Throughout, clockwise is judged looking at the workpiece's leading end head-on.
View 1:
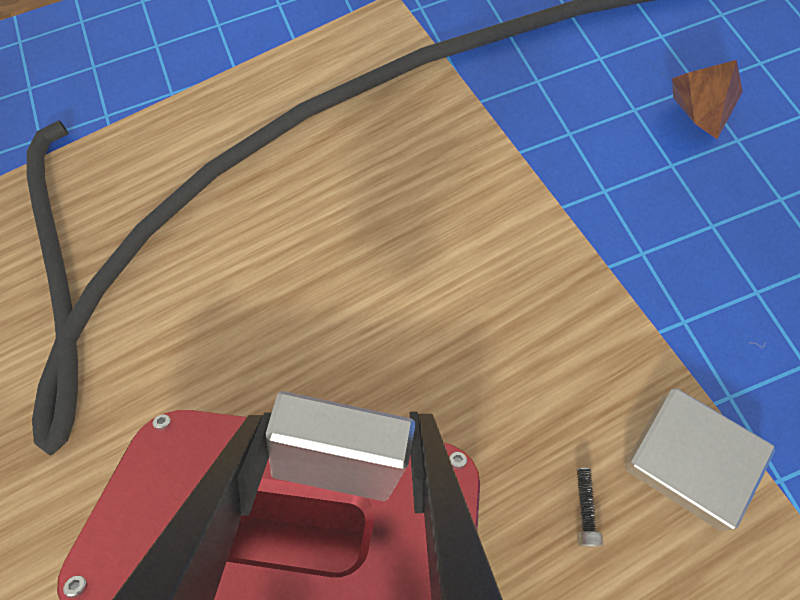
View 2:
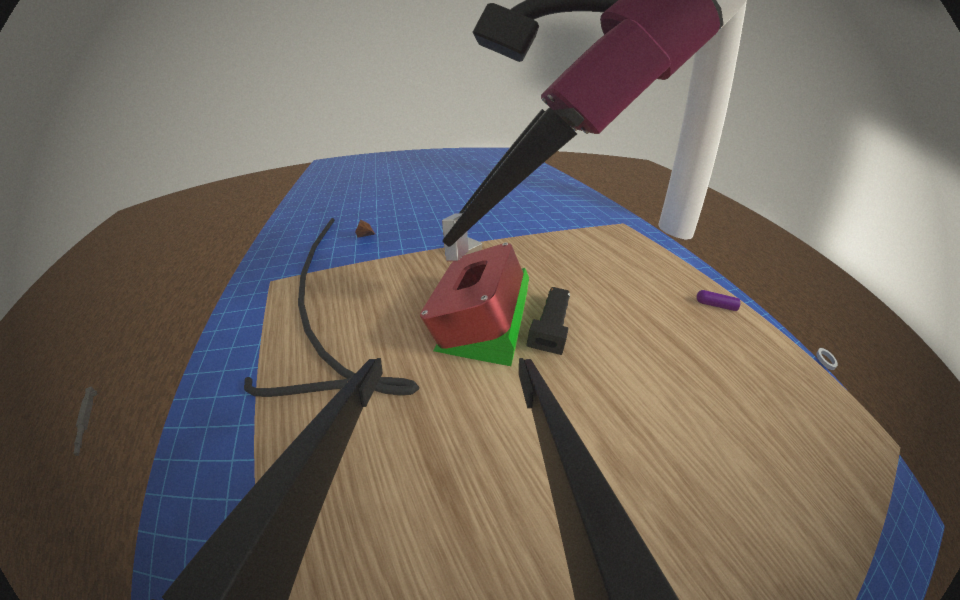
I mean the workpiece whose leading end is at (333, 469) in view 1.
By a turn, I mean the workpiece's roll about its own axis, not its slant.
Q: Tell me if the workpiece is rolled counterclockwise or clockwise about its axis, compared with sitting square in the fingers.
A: counterclockwise
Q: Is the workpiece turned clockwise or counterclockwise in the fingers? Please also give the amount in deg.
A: 11° counterclockwise
